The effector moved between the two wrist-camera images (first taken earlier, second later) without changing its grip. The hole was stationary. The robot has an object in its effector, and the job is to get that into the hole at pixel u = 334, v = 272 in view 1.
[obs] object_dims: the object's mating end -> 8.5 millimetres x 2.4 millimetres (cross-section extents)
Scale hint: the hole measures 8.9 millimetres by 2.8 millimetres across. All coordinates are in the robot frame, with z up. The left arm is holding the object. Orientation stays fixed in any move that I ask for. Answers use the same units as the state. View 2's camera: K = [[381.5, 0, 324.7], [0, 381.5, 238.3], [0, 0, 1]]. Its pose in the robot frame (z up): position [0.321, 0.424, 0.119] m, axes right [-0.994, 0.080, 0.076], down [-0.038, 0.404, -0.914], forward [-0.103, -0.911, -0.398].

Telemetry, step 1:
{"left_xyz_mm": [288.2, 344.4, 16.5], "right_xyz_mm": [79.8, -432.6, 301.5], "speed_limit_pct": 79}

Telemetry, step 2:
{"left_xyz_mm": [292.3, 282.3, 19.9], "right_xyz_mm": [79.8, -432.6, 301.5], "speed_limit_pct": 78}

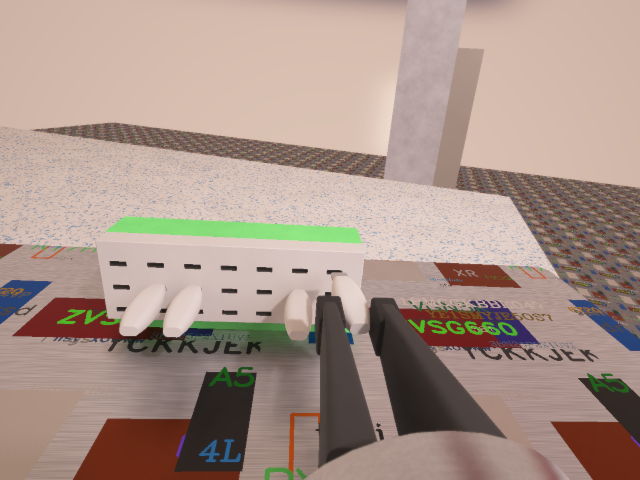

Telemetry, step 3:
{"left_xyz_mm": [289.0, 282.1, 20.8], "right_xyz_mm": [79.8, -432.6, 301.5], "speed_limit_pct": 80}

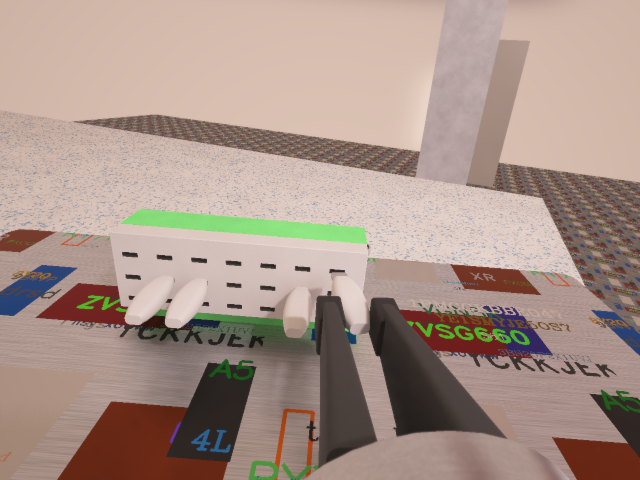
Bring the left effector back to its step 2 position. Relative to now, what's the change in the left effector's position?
[3.3, 0.2, -0.9]
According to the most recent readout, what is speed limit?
80%
